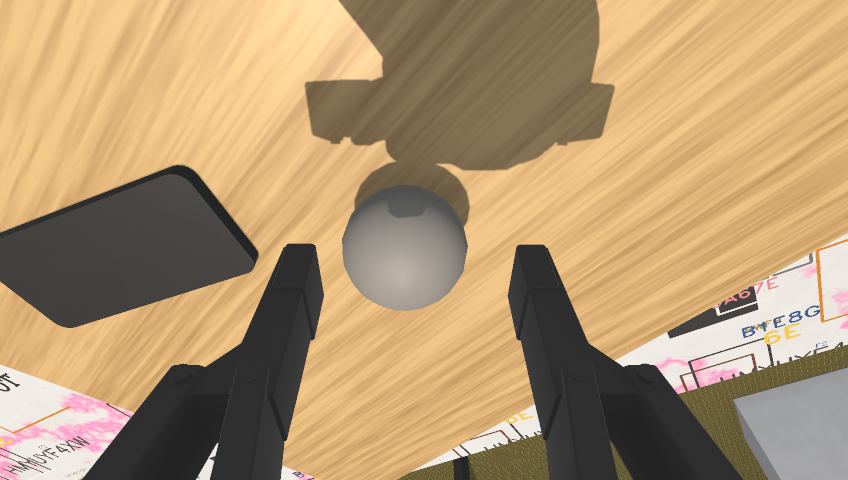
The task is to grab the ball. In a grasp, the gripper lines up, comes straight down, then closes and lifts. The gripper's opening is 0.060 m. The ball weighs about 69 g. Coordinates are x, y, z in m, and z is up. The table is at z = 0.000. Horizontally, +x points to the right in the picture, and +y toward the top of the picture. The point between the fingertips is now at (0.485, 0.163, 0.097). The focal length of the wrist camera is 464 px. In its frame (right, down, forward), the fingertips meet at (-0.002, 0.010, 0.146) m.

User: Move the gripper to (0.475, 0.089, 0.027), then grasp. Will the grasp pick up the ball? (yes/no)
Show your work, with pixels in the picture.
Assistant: Open fingertips: (341, 286) and (454, 286)
Their height above the table: 0.027 m
Way in: clear.
The fingers overlap it by 0.027 m from their tips.
They only catch its edge, so the first finger pushes it aside.
Answer: no
